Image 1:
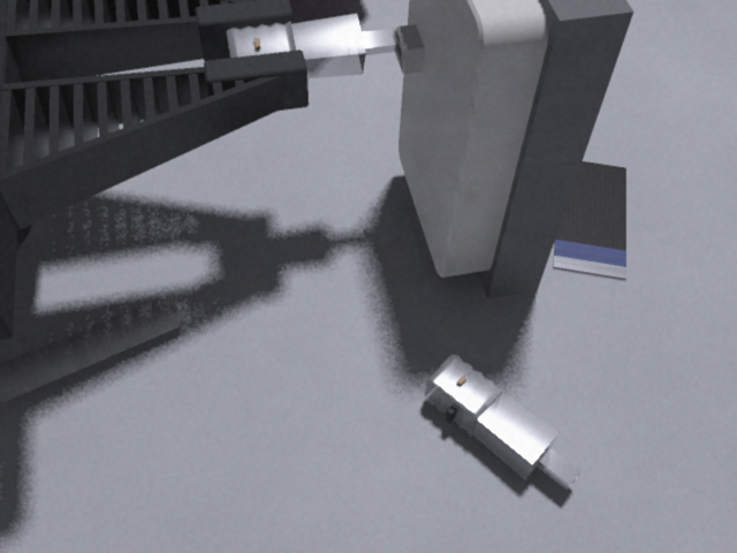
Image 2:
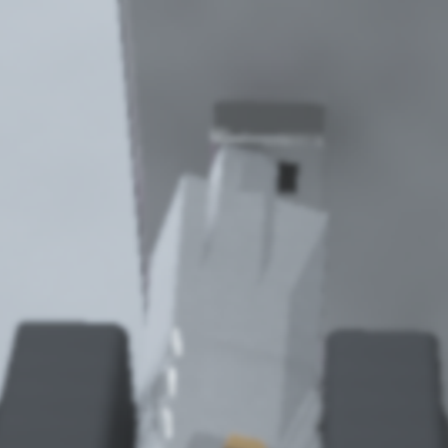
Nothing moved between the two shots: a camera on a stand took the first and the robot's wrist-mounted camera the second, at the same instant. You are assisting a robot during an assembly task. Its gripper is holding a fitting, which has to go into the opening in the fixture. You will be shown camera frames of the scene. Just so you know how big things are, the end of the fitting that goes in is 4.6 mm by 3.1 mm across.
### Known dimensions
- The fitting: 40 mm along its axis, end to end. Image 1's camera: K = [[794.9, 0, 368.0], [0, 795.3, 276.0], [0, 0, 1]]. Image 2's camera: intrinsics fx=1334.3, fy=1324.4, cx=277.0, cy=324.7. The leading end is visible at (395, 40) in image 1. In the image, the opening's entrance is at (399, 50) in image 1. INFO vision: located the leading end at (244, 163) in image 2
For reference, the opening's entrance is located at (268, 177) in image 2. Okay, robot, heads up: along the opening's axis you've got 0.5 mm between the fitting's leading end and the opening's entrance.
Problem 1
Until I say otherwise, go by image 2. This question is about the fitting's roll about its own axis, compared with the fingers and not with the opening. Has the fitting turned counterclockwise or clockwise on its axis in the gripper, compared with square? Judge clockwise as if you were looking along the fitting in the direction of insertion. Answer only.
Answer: clockwise

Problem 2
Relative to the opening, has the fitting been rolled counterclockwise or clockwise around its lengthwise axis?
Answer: clockwise

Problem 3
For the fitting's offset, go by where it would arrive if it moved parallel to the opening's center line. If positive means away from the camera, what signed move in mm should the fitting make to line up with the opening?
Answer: +1.6 mm

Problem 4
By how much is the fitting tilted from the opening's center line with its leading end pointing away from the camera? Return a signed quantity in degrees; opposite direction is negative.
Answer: 0
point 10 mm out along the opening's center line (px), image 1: (359, 55)
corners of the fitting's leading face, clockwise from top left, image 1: (394, 28), (398, 44), (396, 51), (393, 35)
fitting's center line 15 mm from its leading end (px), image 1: (335, 47)
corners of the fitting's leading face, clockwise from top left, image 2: (223, 141), (277, 157), (265, 185), (211, 170)
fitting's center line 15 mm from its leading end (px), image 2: (234, 293)
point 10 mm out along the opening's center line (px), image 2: (263, 260)
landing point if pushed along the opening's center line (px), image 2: (244, 160)
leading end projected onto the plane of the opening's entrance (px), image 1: (397, 39)
